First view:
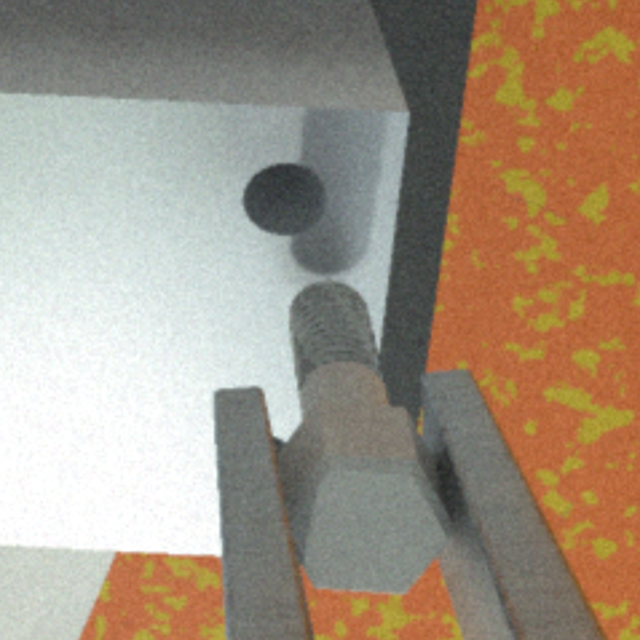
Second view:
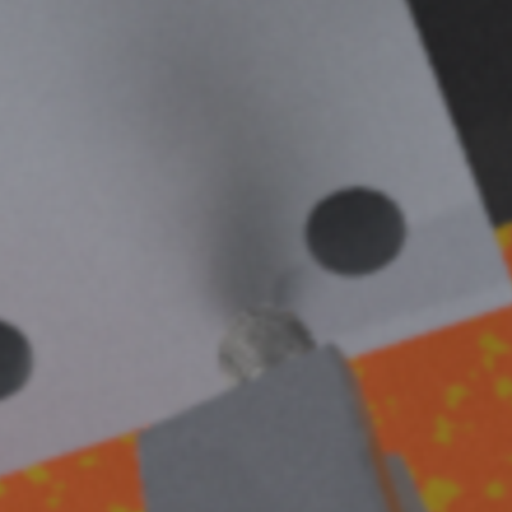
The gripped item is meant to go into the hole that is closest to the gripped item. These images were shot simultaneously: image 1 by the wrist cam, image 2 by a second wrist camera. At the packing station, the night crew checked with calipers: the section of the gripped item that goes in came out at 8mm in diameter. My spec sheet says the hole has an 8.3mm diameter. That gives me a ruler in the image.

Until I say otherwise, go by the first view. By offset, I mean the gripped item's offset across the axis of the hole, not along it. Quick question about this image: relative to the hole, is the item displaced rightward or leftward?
It's displaced rightward.
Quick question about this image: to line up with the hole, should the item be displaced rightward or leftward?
It should be displaced leftward.
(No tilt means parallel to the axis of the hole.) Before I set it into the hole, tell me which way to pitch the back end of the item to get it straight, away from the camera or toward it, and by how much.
Away from the camera by 5°
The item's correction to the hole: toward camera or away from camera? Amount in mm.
Toward camera, 11.0 mm.
